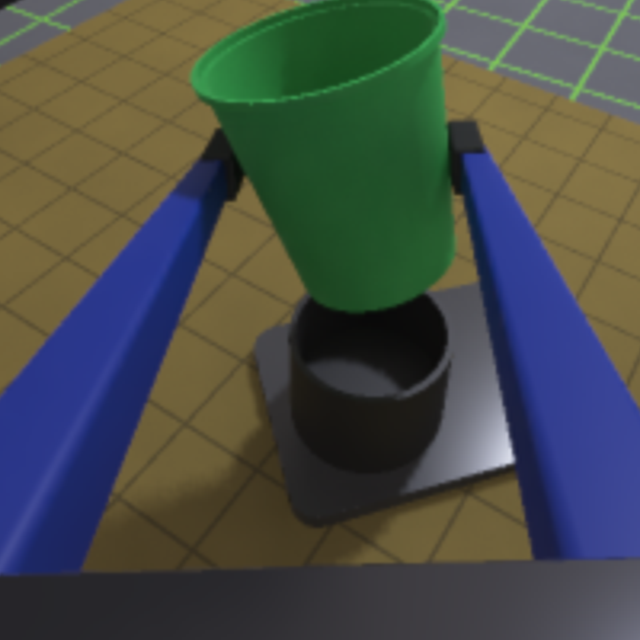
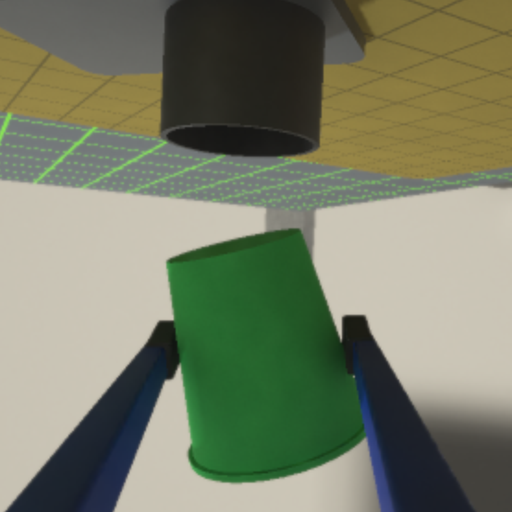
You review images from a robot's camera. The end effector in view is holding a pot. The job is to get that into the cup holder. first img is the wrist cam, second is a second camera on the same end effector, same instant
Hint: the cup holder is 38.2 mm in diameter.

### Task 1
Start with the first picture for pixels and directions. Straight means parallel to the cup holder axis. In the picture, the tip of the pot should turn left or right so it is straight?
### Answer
left
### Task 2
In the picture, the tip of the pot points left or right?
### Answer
right
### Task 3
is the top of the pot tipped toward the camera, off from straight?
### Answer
no
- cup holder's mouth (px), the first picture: (371, 330)
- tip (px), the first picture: (378, 258)
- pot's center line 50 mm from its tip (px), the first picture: (323, 62)
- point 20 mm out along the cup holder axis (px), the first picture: (375, 275)
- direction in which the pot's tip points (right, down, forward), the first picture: [0.22, 0.87, 0.44]
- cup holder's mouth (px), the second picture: (240, 142)
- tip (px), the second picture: (233, 244)
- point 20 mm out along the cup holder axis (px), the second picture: (237, 219)
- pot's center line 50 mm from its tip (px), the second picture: (277, 419)
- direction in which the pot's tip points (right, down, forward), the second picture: [-0.22, -0.95, -0.21]
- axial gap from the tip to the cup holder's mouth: 26.8 mm
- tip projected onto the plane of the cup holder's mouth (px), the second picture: (238, 141)
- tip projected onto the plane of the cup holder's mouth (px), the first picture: (373, 333)
